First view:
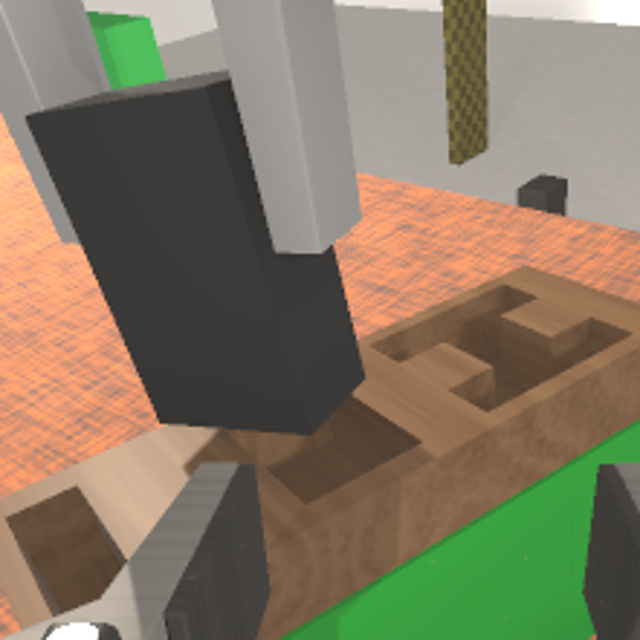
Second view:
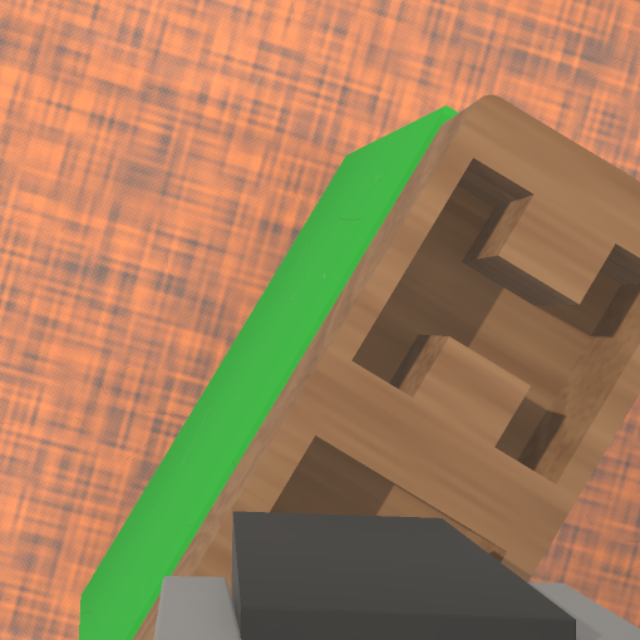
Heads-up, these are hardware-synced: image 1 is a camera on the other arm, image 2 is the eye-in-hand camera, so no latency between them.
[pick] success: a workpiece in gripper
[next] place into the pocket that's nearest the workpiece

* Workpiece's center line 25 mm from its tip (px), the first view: [228, 297]
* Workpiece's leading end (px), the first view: [263, 401]
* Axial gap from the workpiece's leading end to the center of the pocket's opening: 8.0 mm
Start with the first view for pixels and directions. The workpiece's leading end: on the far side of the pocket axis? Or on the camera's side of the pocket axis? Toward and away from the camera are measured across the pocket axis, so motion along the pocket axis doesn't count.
Far side
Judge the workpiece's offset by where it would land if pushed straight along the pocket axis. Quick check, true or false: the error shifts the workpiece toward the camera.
False
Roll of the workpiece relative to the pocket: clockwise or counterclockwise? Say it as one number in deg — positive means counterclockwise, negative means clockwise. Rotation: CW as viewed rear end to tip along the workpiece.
30
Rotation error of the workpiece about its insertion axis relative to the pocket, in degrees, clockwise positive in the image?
-30
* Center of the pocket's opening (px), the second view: [374, 555]
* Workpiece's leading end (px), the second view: [335, 577]
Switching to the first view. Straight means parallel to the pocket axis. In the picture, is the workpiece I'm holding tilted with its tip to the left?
No
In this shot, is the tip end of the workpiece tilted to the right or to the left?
It's tilted to the right.
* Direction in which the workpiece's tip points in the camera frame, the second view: [0.07, 0.06, 1.00]
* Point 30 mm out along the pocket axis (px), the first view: [280, 311]
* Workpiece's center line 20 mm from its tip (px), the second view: [351, 607]
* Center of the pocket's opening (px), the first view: [311, 430]
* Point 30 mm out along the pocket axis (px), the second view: [417, 604]
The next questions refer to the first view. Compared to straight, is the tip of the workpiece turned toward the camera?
Yes
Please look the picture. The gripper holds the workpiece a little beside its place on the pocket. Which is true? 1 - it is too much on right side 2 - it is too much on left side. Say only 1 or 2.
2
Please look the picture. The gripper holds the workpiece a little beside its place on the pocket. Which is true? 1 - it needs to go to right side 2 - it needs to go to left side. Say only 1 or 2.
1
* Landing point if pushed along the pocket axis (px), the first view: [272, 430]
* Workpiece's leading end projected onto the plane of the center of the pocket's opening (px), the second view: [327, 565]
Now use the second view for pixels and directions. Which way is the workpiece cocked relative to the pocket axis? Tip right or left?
Right
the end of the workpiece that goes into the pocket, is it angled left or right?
right
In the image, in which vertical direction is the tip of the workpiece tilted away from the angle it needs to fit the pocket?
Down
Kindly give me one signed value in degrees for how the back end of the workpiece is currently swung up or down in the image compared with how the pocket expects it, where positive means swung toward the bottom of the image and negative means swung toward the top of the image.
-2°
